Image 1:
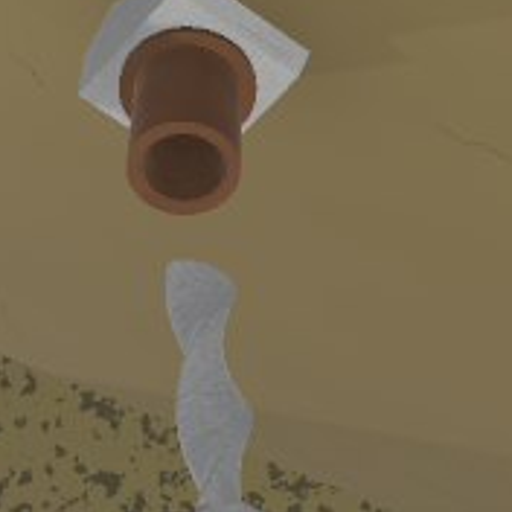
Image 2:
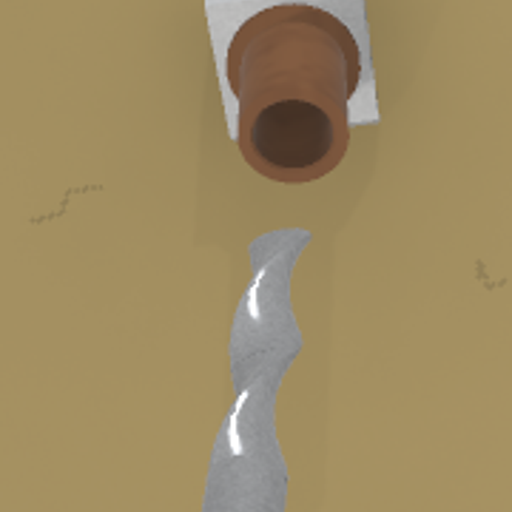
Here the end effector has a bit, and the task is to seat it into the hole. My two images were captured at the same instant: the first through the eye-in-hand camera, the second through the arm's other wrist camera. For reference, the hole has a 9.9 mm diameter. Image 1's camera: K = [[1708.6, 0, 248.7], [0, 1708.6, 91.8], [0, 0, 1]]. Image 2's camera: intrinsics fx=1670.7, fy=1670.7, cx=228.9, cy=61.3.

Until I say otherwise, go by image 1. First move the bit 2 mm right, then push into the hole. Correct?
No. That move goes the wrong way. Tilt the bit's rear end 5.6° left, pivoting on its leading end. Move the bit 2 mm left. Then push it straight in.
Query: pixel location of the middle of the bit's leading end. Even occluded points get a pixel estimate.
[198, 274]
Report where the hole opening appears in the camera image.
[183, 169]
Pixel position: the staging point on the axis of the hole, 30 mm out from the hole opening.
[174, 332]
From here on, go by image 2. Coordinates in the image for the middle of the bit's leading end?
[279, 242]
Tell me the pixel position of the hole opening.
[293, 136]
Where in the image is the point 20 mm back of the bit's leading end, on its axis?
[263, 361]
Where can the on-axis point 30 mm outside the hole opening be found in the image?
[292, 279]
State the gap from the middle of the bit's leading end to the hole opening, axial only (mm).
20
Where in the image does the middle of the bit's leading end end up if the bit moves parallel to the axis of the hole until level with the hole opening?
[281, 148]
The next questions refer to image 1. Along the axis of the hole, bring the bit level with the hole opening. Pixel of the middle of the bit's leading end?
[202, 168]
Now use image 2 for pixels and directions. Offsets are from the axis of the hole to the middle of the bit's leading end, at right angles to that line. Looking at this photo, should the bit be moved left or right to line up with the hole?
It should be moved right.
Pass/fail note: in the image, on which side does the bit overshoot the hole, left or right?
Left
